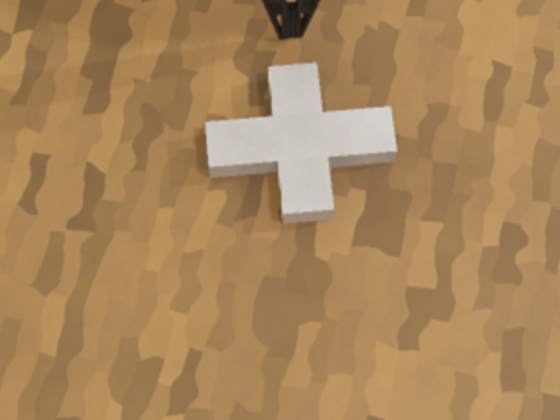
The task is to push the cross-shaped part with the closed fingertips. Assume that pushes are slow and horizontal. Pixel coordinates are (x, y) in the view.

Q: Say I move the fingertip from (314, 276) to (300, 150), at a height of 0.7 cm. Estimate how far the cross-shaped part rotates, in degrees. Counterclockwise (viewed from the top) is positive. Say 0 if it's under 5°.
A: 0
